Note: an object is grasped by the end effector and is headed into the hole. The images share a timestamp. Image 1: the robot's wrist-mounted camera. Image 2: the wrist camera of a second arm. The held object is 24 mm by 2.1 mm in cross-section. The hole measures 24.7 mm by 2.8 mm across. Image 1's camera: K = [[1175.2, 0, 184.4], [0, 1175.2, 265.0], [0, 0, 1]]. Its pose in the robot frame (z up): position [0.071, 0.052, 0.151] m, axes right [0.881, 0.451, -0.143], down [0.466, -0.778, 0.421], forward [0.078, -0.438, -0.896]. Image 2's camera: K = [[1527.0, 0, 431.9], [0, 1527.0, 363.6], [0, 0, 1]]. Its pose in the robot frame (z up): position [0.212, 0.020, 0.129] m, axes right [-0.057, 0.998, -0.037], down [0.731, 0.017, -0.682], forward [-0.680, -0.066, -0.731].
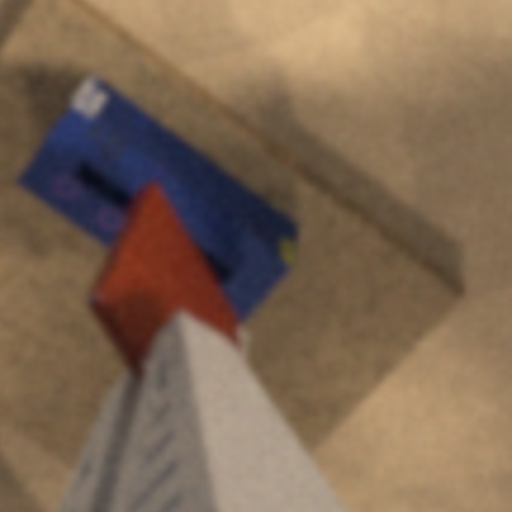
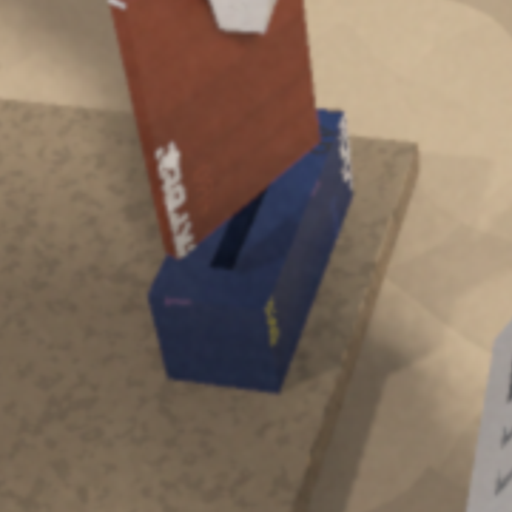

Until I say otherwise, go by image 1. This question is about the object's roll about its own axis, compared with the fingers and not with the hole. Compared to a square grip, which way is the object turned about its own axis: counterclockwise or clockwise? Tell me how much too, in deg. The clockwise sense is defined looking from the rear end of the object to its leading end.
24° clockwise
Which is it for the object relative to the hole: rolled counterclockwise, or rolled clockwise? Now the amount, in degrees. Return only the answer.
24° clockwise
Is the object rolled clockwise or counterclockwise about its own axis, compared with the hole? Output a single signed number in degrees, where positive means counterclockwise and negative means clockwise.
-24
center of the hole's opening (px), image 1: (154, 224)
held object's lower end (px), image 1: (196, 261)
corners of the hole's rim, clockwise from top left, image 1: (82, 160), (236, 271), (223, 286), (70, 176)
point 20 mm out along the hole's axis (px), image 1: (125, 291)
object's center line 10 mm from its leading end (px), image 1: (184, 296)
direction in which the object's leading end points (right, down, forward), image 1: [0.14, -0.42, 0.90]
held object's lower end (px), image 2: (245, 196)
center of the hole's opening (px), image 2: (252, 197)
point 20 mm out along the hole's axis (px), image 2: (229, 56)
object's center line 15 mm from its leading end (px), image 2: (227, 86)
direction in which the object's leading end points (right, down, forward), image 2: [0.04, 0.68, 0.73]
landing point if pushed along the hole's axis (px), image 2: (252, 235)
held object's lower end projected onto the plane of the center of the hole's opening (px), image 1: (202, 242)
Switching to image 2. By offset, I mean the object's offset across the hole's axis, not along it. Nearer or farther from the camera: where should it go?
farther
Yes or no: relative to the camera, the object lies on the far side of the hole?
No
